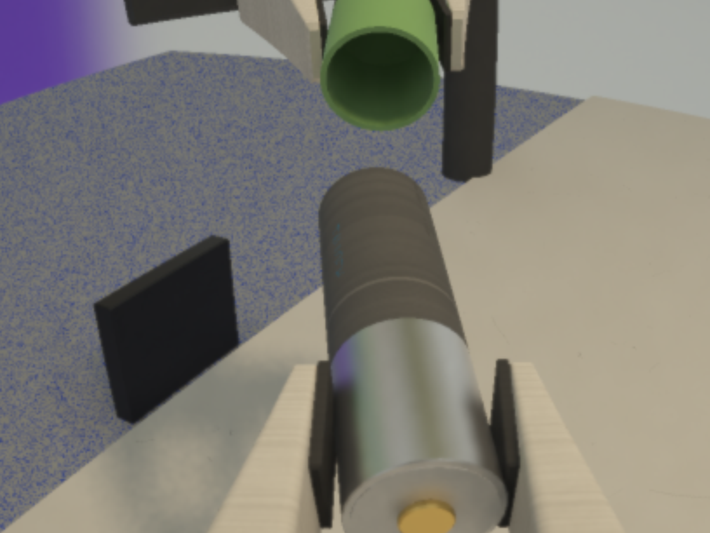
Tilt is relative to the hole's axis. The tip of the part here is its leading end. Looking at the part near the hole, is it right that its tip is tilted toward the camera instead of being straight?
No
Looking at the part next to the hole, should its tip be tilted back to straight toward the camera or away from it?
Its tip should be tilted back toward the camera.
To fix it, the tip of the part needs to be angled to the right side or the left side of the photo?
It needs to be angled to the right side.
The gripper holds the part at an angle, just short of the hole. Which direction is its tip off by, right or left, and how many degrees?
Left, 7 degrees
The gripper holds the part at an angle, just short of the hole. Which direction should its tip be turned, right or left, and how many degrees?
Right, 7 degrees
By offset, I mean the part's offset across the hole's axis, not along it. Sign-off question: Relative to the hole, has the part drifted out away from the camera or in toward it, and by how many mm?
Out away from the camera, 15.8 mm
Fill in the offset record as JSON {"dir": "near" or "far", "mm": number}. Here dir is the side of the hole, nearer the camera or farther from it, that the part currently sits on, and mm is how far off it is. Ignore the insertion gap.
{"dir": "far", "mm": 15.8}
